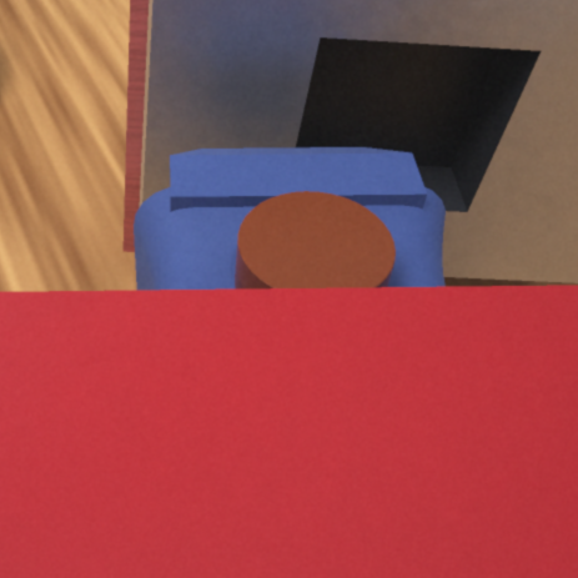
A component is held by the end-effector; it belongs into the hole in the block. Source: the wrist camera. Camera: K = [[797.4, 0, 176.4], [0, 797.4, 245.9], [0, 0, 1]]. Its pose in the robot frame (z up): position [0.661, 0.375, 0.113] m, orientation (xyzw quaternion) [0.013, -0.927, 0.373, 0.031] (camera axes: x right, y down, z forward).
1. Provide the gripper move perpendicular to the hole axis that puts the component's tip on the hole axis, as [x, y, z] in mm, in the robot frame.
[-17.6, 0.0, 4.8]

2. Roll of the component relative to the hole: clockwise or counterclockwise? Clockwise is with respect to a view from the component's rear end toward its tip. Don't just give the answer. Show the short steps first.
Across its tip, its midline runs from [199, 208] to [350, 207]
Matched to the hole, that would run from [200, 204] to [349, 210]
So it's rolled about 4° counterclockwise
=> Counterclockwise

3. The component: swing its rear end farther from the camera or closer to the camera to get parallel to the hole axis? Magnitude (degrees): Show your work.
Tip at [275, 207]
30 mm back along its center line: [304, 400]
If it were straight, that would be at [299, 405]
The difference has a component of 3.6 px closer to the camera
At about 5.35 px/mm, that's 3.6 / 5.35 = 0.7 mm
Its rear end leans asin(0.7 / 30) = 1° that way, so its tip points farther from the camera
=> 1 degree farther

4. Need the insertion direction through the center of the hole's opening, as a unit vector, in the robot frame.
[0.00, -1.00, 0.00]

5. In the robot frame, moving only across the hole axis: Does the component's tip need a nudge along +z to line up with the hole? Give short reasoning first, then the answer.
Move right ≈ 18.1 mm, along [-0.93, 0.00, 0.36]
Move farther from the camera ≈ 1.9 mm, along [-0.36, 0.00, -0.93]
z: 18.1 × 0.36 + 1.9 × -0.93 = 4.7 mm
=> Yes

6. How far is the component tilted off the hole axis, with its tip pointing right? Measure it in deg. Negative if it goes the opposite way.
-1
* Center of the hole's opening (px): [401, 133]
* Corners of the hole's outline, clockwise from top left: [320, 37], [541, 50], [467, 212], [282, 202]
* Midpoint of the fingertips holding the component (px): [317, 503]
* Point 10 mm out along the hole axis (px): [416, 182]
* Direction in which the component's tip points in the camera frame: [-0.02, -0.70, 0.71]
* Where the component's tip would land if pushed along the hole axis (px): [268, 153]
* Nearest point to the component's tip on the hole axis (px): [417, 187]
